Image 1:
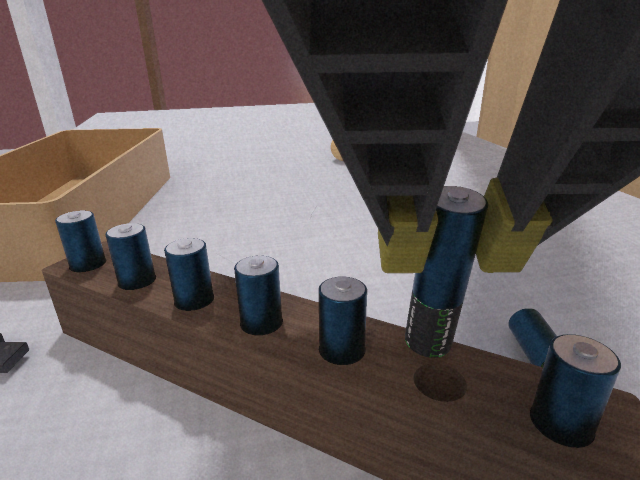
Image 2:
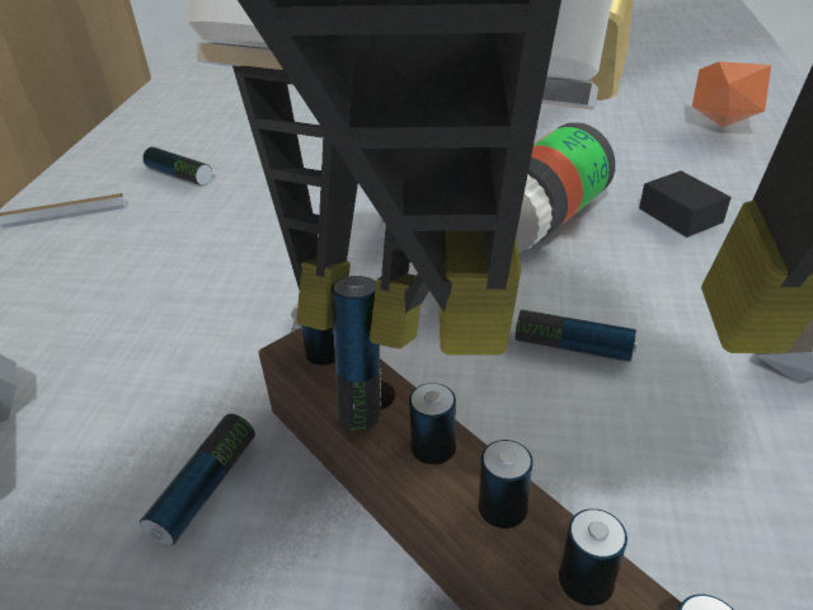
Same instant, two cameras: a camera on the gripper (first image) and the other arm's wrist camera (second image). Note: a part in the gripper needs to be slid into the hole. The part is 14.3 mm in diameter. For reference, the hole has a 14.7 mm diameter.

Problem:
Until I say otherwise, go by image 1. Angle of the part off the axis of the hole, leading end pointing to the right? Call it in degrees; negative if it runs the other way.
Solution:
-3
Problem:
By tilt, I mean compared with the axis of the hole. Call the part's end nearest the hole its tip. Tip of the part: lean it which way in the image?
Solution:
Right
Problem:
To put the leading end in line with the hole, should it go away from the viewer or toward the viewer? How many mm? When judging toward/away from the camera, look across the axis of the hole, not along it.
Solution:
toward, 12.8 mm
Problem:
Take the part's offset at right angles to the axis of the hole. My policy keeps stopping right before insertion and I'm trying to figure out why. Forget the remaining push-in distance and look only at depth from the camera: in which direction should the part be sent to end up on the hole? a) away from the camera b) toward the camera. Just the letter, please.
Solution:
b
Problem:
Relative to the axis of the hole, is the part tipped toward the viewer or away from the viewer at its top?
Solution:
toward
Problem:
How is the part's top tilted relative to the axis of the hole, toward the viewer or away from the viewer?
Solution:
toward
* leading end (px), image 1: [428, 340]
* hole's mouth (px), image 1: [439, 381]
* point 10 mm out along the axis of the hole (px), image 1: [444, 354]
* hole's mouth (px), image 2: [374, 395]
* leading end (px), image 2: [359, 416]
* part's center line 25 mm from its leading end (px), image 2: [357, 355]
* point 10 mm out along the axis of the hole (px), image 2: [372, 375]
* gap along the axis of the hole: 3.6 mm
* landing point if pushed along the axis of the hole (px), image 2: [360, 423]
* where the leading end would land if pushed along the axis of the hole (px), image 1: [426, 349]
